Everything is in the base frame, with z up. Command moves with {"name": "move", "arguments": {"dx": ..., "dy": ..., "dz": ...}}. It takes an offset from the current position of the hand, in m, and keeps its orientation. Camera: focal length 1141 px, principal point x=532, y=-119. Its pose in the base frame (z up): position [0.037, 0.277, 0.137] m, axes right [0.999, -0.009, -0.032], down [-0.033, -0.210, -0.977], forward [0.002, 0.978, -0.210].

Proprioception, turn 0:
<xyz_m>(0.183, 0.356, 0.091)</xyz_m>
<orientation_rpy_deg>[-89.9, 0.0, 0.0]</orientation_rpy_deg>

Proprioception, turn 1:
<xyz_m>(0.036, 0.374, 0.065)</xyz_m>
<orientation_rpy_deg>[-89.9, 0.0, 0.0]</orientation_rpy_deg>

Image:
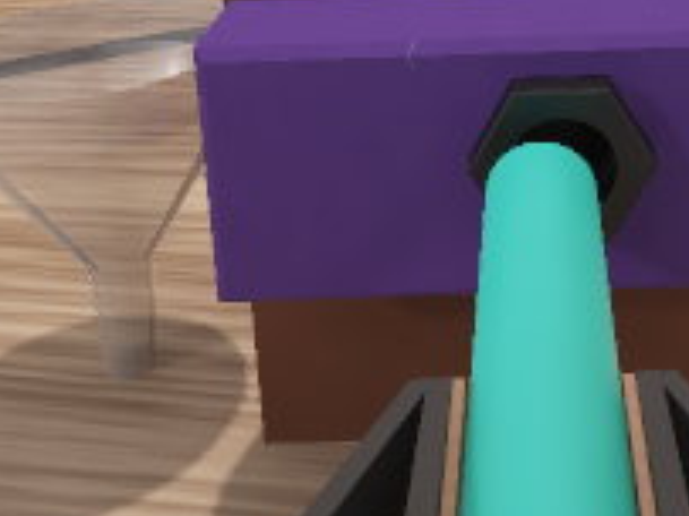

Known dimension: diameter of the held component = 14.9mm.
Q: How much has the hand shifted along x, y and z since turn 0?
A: (-0.147, 0.018, -0.026)
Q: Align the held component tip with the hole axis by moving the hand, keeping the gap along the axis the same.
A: {"name": "move", "arguments": {"dx": 0.003, "dy": 0.000, "dz": 0.001}}
